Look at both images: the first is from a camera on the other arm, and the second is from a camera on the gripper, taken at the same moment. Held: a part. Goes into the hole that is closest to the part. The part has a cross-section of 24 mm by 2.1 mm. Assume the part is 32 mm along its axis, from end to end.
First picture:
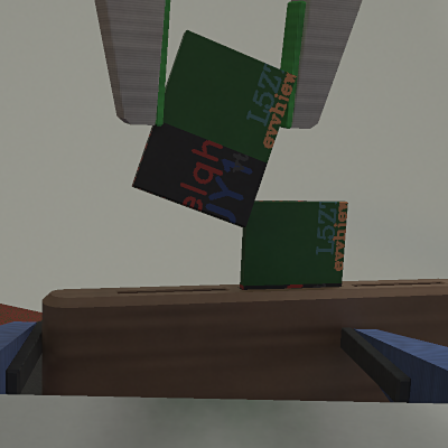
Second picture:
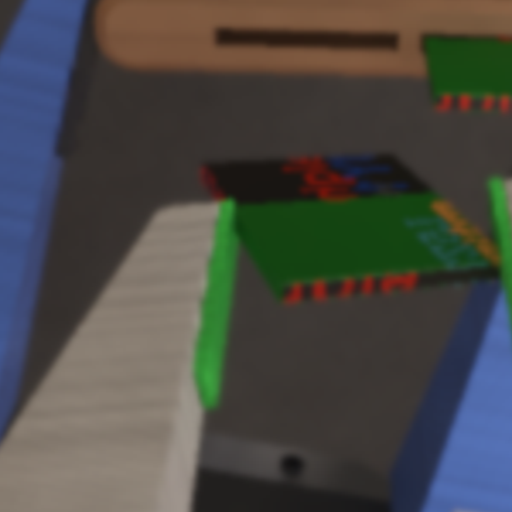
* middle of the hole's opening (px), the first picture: [173, 290]
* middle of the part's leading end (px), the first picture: [189, 207]
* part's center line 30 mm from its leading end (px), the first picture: [237, 63]
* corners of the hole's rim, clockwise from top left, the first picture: [116, 290], [225, 287], [229, 290], [119, 293]
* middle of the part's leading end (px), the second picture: [300, 165]
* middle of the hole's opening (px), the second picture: [307, 39]
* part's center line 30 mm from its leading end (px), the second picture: [394, 272]
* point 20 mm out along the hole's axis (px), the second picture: [302, 101]
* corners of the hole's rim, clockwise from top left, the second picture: [214, 28], [399, 33], [398, 51], [214, 46]
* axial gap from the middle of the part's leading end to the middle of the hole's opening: 19 mm
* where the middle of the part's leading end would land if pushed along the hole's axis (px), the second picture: [305, 101]
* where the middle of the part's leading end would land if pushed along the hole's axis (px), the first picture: [185, 299]
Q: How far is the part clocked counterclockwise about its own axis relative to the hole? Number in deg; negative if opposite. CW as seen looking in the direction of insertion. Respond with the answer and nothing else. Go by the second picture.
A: -5
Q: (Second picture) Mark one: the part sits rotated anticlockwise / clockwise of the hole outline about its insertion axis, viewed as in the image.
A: clockwise
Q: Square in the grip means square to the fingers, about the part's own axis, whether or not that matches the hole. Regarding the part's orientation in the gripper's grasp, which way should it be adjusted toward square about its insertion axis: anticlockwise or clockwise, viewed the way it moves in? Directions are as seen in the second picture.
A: Anticlockwise
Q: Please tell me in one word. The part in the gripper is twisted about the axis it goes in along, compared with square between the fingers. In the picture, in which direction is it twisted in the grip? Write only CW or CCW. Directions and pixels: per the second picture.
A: CW
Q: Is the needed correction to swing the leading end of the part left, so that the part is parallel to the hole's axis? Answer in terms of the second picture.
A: no
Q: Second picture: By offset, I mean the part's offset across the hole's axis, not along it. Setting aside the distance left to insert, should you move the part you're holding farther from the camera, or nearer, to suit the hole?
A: Nearer
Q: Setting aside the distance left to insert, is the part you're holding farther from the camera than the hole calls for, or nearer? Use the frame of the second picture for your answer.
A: Farther
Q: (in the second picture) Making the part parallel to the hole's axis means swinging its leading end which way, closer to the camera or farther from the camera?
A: closer
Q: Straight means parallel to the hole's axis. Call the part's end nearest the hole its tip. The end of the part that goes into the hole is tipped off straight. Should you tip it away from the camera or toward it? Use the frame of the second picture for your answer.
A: toward
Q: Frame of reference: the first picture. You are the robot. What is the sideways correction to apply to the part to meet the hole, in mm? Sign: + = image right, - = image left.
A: -3 mm
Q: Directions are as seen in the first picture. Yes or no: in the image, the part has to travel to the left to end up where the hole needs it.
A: Yes
